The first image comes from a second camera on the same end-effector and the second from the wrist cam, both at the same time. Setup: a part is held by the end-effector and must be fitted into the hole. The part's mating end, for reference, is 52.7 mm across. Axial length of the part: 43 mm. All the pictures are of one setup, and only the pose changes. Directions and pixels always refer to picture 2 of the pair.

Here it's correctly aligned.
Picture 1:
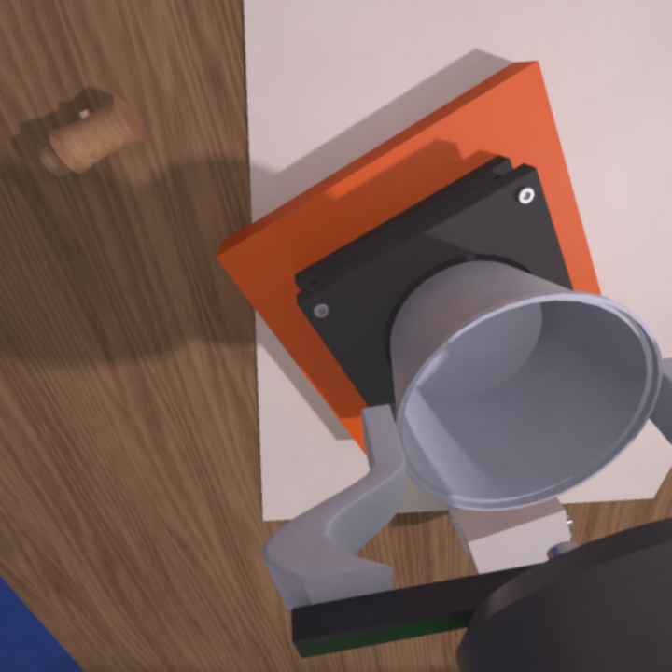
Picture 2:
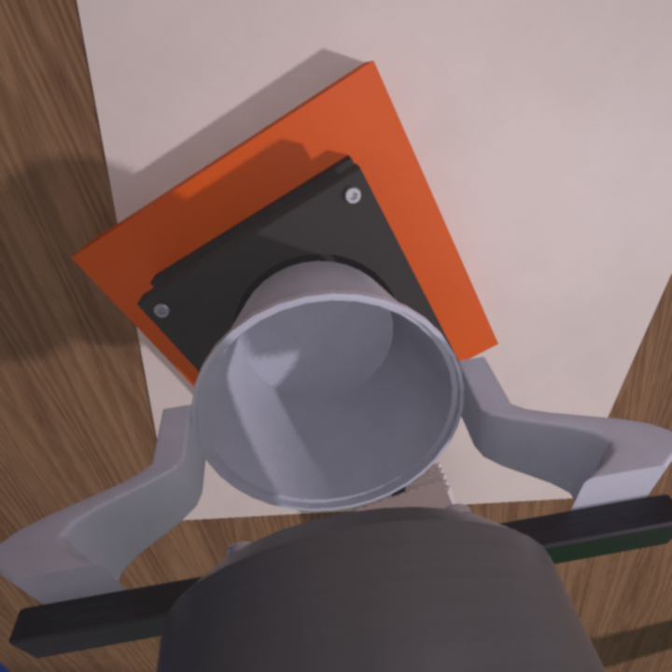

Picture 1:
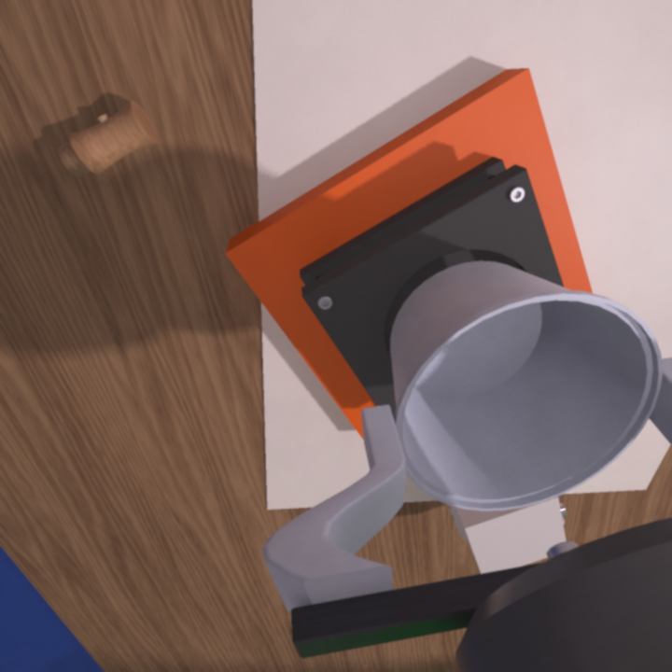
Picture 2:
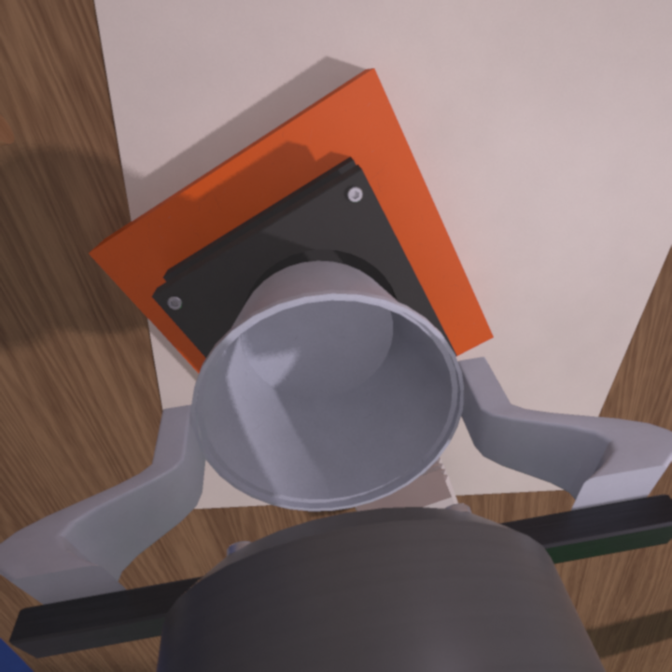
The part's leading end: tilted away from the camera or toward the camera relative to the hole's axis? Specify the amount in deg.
Toward, 0.2 degrees
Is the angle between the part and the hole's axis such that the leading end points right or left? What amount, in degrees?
Left, 0.1 degrees
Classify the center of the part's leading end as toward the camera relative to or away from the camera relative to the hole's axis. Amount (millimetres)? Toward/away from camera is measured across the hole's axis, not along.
Toward, 1.9 mm
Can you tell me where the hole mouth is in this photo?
(321, 325)
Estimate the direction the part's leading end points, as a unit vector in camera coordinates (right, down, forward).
[-0.11, -0.49, 0.86]

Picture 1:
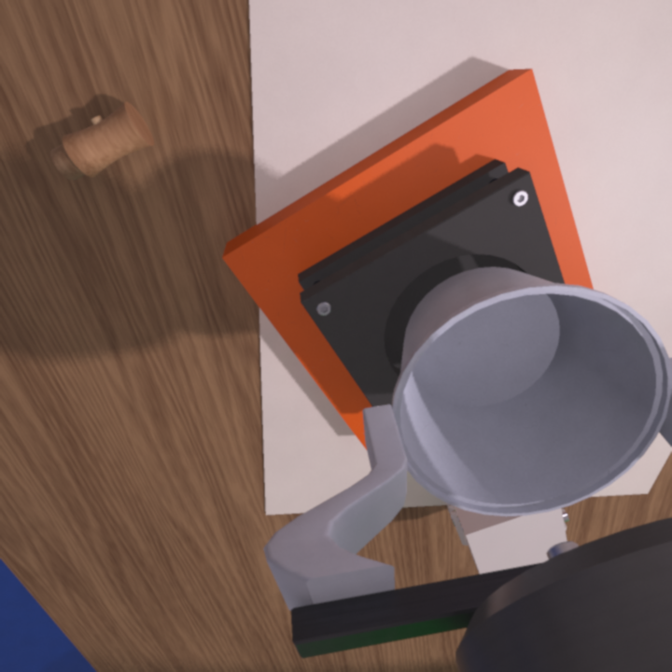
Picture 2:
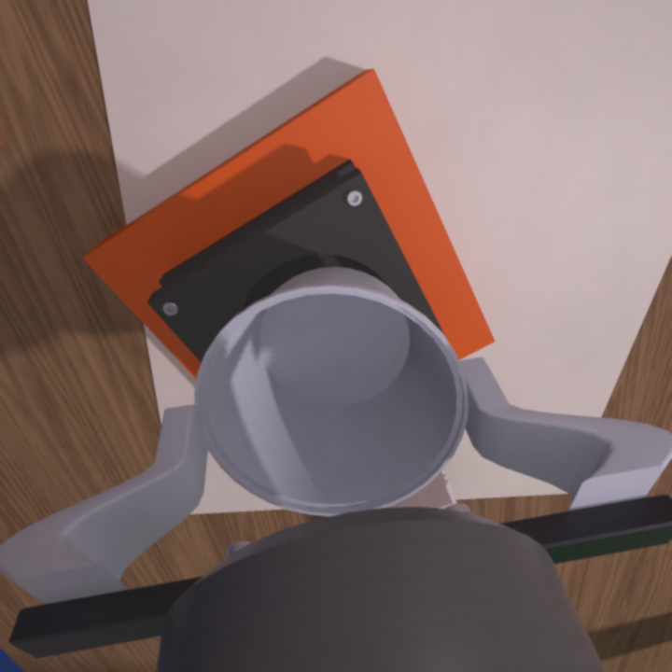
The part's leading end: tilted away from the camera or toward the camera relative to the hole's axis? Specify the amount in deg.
Away, 5.8 degrees
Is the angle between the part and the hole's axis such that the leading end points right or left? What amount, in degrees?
Right, 6.6 degrees
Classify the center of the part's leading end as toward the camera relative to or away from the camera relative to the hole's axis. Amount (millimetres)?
Away, 1.3 mm
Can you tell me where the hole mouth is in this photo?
(320, 331)
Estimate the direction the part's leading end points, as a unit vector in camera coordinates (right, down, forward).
[0.02, -0.42, 0.91]

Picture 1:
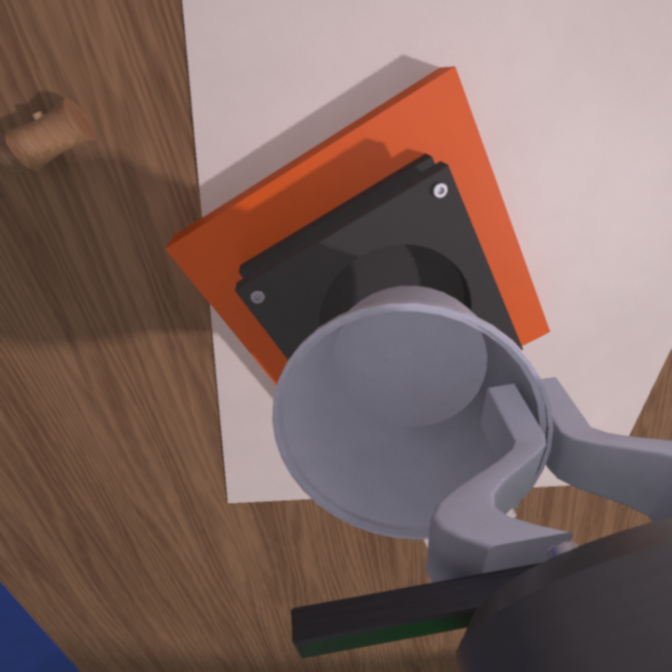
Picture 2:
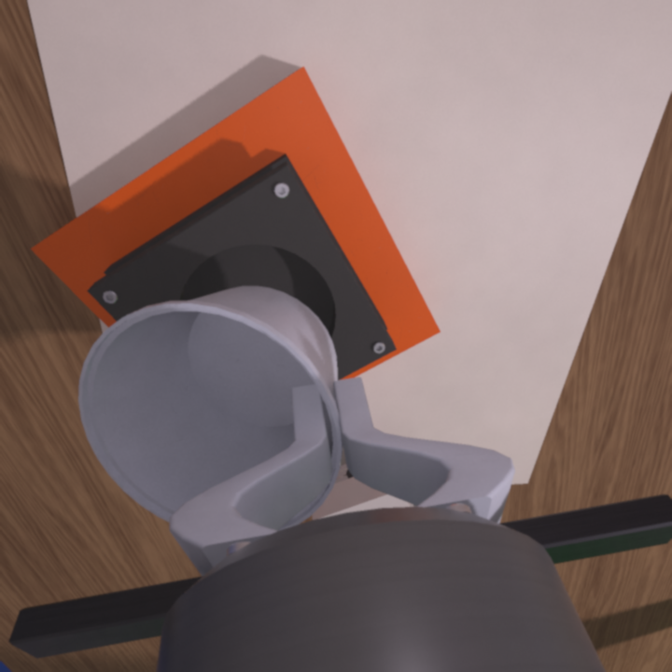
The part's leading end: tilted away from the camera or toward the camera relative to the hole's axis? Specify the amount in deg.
Away, 5.0 degrees
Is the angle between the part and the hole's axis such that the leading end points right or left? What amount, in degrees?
Right, 16.7 degrees
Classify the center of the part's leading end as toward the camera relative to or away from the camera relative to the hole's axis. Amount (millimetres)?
Away, 6.4 mm
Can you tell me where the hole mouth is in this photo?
(259, 319)
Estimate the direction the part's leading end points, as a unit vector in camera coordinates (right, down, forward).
[0.17, -0.38, 0.91]

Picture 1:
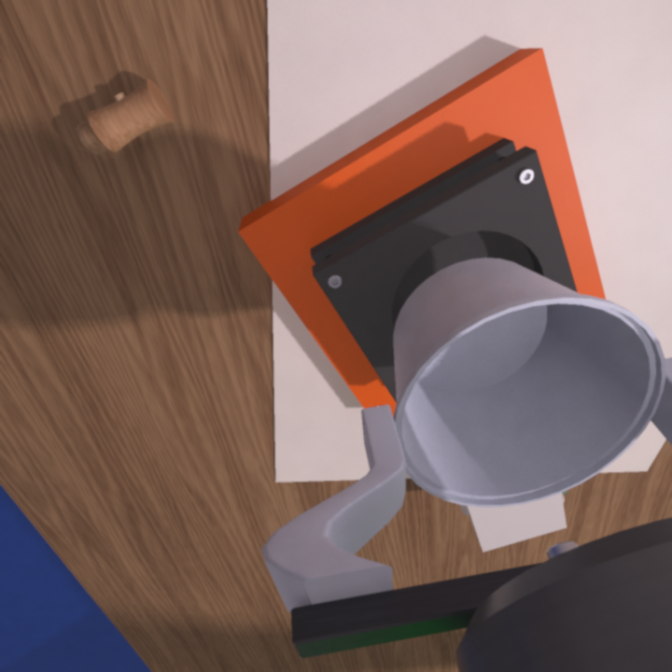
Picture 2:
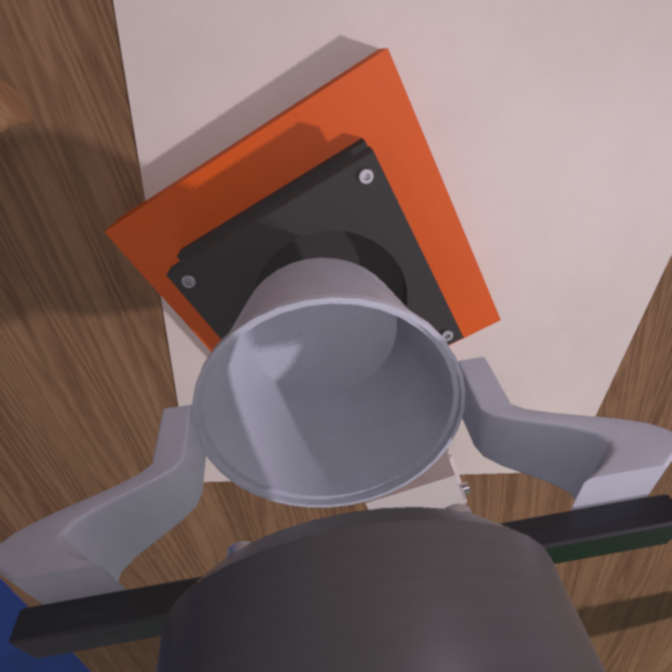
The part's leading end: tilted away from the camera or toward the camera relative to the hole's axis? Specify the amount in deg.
0.0 degrees
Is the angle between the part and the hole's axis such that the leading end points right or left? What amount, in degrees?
0.0 degrees
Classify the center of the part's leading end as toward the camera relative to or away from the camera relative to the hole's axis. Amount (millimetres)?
Away, 0.4 mm
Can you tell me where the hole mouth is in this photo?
(331, 305)
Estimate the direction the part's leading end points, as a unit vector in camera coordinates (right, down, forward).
[-0.09, -0.53, 0.85]
